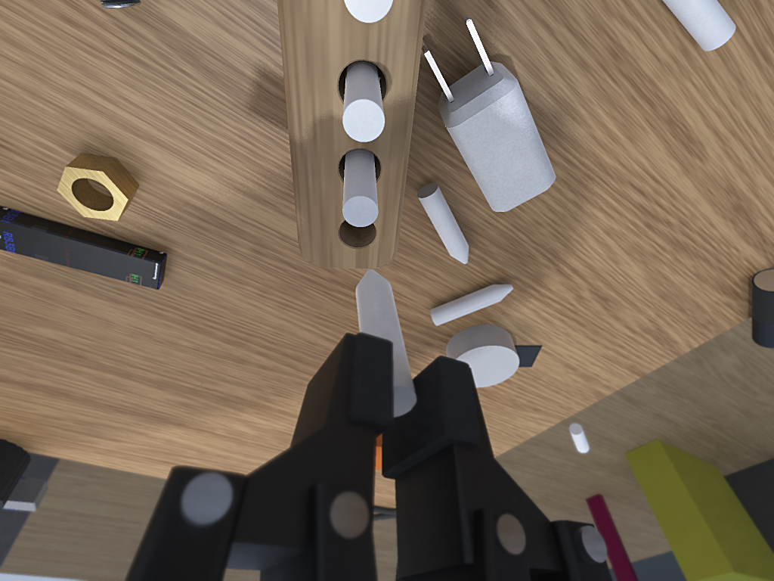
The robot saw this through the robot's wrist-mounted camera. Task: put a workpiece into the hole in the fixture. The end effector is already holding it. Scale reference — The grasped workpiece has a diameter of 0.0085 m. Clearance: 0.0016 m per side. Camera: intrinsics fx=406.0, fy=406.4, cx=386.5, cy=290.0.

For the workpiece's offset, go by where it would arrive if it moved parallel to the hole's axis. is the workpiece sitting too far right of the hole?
yes
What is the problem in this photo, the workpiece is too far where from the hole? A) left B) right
B
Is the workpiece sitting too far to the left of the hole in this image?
No
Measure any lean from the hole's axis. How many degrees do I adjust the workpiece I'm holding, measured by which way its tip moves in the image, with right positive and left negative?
3.9°
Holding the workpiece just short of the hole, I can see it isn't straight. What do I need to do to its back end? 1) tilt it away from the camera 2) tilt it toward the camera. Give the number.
1
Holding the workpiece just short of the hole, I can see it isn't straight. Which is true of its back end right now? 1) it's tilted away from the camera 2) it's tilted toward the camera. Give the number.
2
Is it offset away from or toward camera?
Toward
